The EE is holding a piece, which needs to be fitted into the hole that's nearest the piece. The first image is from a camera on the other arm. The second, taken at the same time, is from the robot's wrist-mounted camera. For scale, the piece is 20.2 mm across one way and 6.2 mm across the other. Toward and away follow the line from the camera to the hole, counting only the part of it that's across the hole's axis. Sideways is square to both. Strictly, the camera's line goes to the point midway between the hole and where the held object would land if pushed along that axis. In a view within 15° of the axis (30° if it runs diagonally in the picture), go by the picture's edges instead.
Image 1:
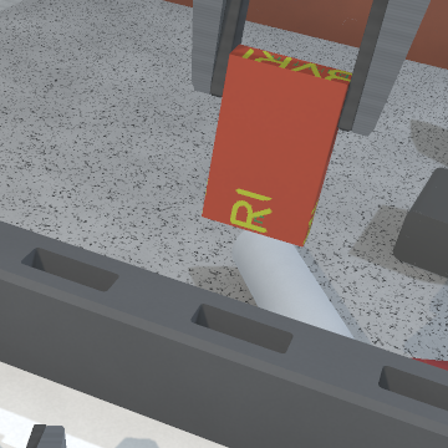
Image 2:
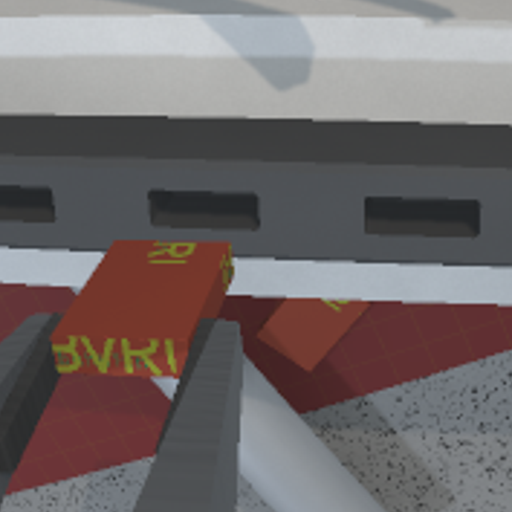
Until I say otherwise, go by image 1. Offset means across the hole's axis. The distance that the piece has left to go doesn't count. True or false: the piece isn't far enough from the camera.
True
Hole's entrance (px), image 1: x=242, y=327
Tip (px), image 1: x=255, y=224
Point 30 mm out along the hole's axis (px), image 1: x=270, y=207
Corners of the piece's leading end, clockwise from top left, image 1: x=211, y=202, x=309, y=232, x=302, y=247, x=201, y=216
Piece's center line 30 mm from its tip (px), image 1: x=290, y=69
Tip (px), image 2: x=173, y=257
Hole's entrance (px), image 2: x=203, y=210
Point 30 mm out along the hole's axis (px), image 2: x=163, y=283
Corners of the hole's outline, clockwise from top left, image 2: x=147, y=189, x=258, y=193, x=260, y=231, x=150, y=227
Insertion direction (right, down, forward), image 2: [0.03, -0.40, 0.92]
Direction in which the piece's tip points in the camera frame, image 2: [0.03, -0.40, 0.92]
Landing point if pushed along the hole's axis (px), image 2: x=209, y=192
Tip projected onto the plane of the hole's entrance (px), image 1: x=230, y=335
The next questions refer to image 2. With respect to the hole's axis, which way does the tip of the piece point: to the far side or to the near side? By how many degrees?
Near side, 0.1 degrees
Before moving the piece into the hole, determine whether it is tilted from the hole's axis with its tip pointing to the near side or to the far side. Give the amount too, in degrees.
Near side, 0.1 degrees
